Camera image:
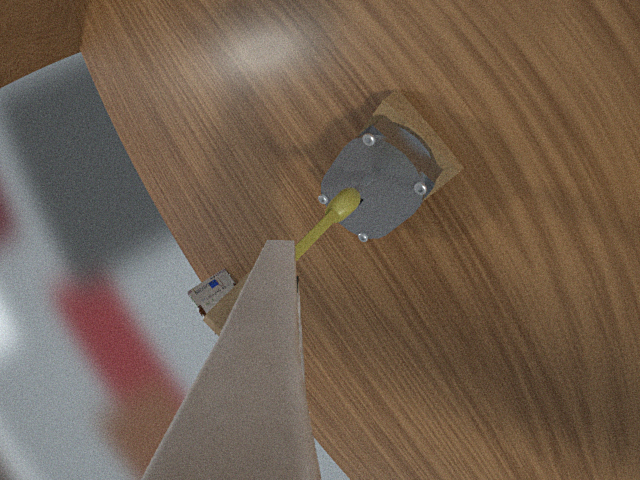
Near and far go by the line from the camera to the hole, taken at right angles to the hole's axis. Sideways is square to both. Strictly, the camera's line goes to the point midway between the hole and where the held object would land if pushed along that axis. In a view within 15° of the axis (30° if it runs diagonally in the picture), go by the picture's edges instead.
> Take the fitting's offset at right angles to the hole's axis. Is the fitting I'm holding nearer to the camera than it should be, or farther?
It's nearer than it should be.
